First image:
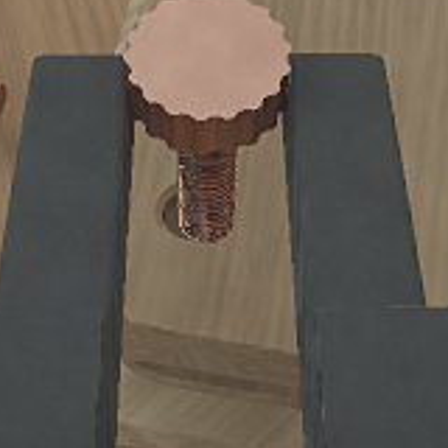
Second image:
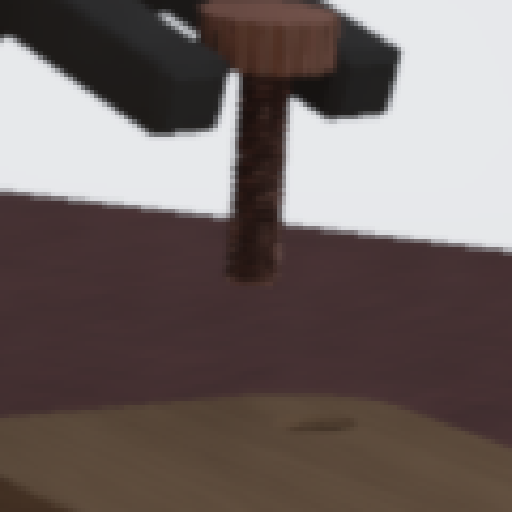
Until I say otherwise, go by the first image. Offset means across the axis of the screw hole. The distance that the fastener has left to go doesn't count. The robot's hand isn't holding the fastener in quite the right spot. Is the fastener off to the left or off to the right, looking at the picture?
It's off to the right.
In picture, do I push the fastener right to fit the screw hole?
No
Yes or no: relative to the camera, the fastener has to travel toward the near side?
No
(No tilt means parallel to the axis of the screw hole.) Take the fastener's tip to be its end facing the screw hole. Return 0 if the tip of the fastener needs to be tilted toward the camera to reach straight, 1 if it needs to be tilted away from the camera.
1
